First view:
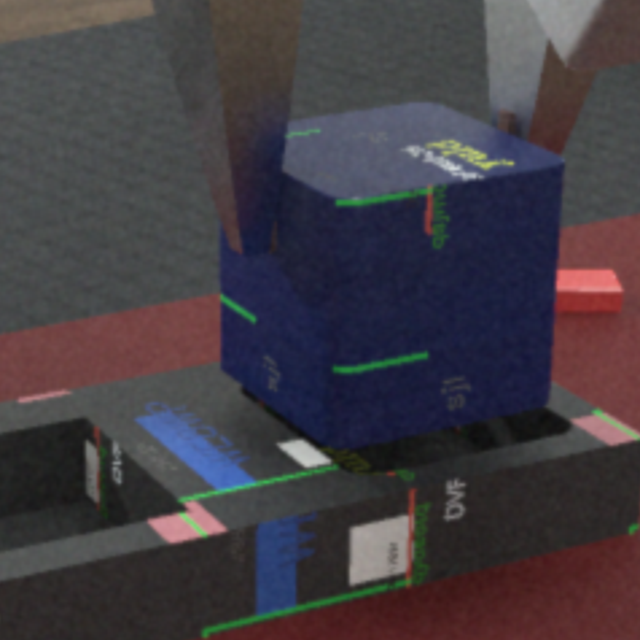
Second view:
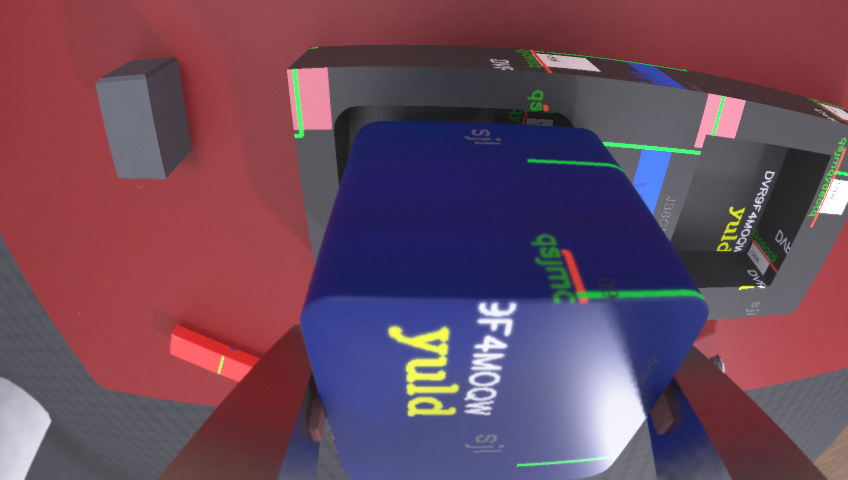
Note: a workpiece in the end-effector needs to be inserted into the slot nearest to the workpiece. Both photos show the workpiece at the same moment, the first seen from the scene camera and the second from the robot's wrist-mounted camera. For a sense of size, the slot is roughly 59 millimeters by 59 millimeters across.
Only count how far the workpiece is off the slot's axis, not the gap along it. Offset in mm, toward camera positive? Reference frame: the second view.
-1.1 mm
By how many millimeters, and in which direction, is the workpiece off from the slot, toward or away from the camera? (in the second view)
1.1 mm away from the camera
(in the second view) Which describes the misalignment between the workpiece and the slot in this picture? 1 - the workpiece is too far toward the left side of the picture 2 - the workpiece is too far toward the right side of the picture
2
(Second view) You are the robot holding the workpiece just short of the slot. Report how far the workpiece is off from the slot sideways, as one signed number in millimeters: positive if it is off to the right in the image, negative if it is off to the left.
+5.6 mm
